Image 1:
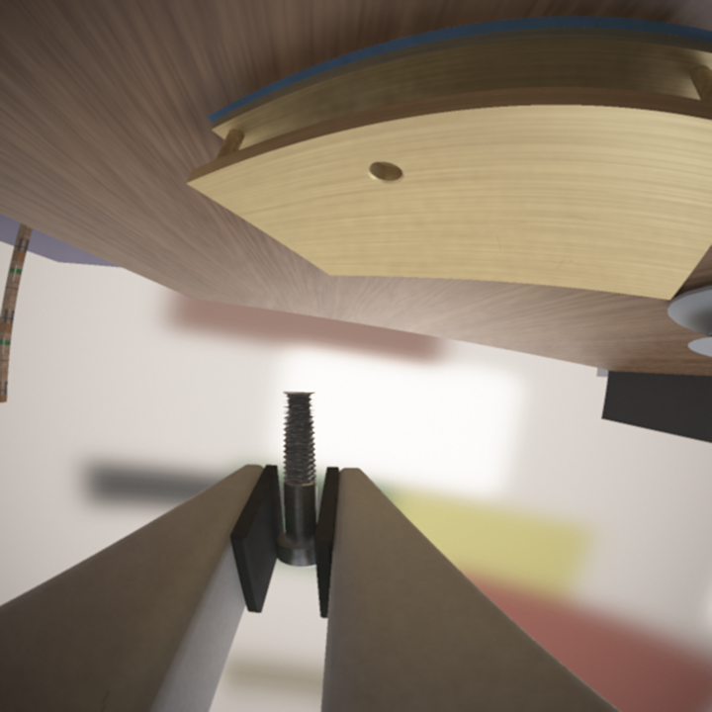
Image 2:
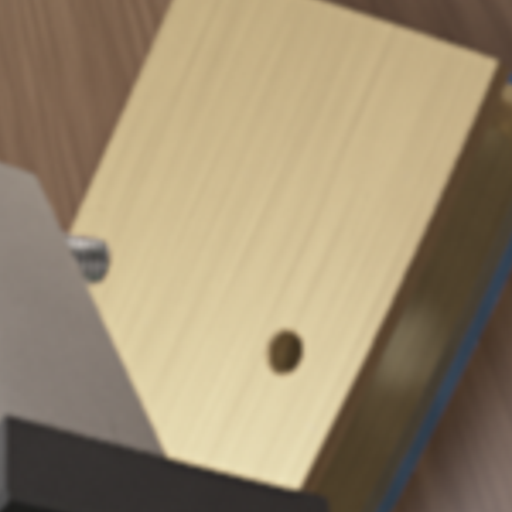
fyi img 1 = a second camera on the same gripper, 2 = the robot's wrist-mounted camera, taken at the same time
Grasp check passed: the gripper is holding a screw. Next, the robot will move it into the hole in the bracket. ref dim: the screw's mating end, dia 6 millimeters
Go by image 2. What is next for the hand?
Tilt the screw's back end 8.5° up in the image and 8.5° closer to the camera, pivoting on its tip. Move the screw 5.1 mm down in the image and 3.9 mm farther from the camera. Then guide it straight in.
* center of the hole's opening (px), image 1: x=385, y=173
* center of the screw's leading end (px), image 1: x=299, y=391
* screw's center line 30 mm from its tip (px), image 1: x=302, y=554
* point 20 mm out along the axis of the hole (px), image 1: x=365, y=262
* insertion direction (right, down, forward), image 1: [0.21, -0.97, 0.10]
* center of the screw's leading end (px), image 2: x=99, y=261
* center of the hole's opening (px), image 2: x=284, y=351
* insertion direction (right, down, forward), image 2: [0.76, 0.26, 0.59]
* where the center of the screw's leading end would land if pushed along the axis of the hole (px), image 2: x=312, y=323
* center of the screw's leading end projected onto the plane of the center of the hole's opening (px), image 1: x=353, y=169
